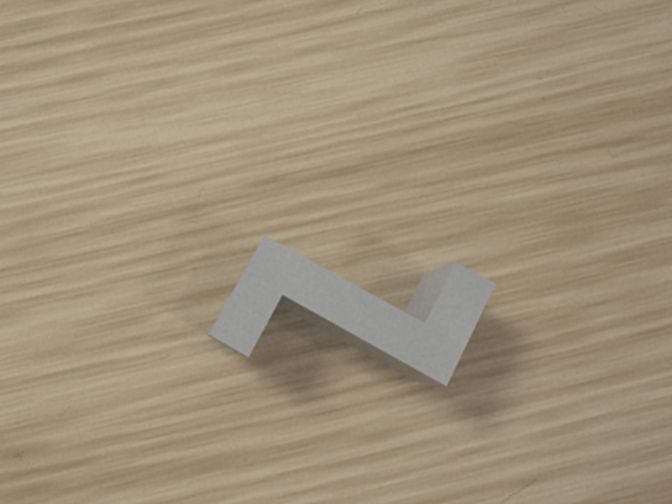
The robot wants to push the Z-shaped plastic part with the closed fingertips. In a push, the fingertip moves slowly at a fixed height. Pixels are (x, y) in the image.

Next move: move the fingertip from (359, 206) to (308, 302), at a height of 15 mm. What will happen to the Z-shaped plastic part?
It slides, and turns counterclockwise by about 20° (seen from above).
